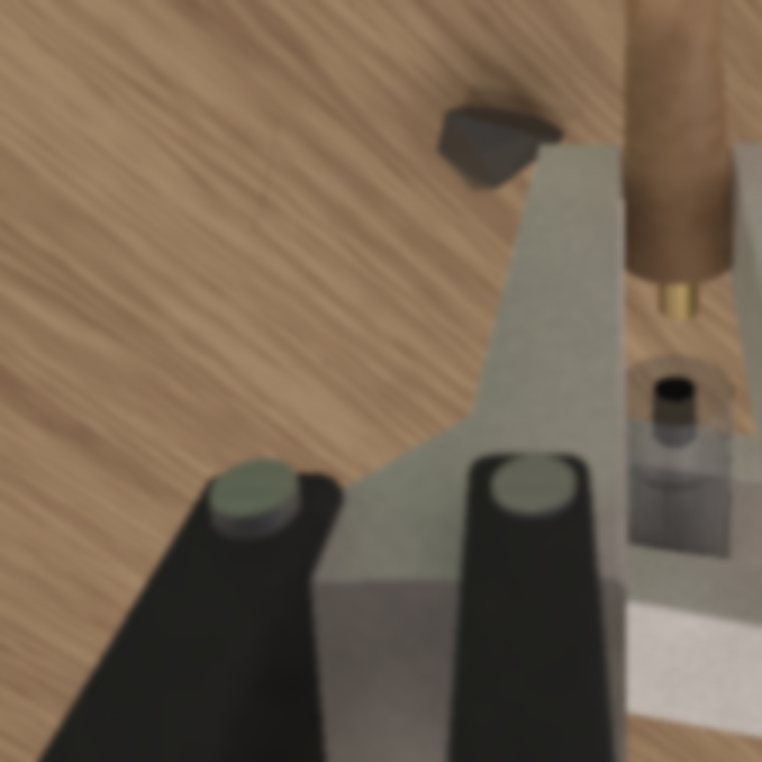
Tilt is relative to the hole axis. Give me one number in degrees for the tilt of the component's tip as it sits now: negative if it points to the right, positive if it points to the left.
-2°

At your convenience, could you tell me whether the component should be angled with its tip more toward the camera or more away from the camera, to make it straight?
Away

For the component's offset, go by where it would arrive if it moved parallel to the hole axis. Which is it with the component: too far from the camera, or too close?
Too close to the camera, 8 mm.

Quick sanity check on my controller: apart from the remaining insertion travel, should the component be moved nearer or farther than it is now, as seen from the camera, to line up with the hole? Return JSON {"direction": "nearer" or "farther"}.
{"direction": "farther"}
